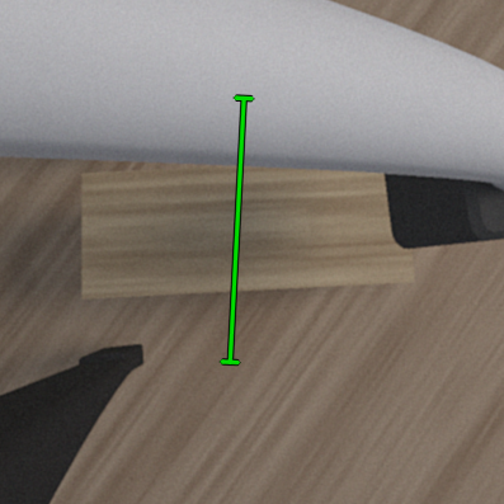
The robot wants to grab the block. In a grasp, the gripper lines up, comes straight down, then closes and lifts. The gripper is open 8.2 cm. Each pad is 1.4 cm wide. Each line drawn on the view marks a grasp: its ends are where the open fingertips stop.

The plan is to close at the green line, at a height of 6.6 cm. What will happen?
The fingers miss it, and close on air.
